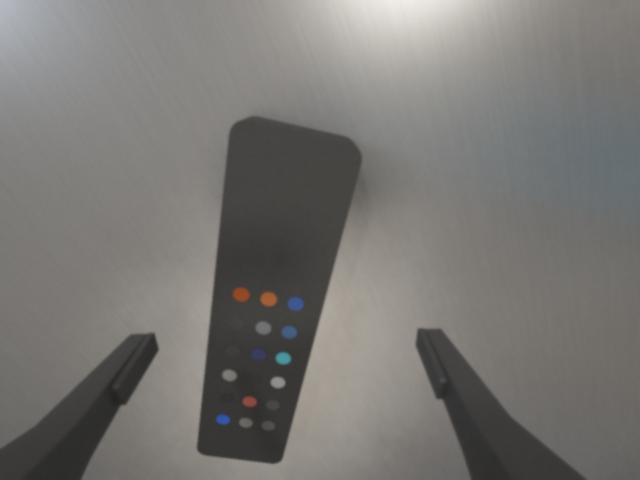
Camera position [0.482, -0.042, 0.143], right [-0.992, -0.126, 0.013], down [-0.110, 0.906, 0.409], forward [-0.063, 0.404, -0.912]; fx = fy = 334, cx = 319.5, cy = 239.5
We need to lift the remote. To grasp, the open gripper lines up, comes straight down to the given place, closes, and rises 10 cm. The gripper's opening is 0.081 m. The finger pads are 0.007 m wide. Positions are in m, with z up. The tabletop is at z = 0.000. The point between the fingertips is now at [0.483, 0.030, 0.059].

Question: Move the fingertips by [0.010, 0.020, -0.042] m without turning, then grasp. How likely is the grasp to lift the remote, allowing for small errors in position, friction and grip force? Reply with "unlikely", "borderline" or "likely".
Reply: borderline

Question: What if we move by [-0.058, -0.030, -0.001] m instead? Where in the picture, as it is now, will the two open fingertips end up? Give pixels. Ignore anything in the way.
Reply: [357, 277] and [634, 272]

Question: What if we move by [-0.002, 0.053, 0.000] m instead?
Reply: [173, 450] and [387, 446]

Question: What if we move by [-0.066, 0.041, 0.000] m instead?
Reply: [344, 442] and [559, 438]

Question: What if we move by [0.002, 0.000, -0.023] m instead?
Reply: [179, 298] and [395, 294]
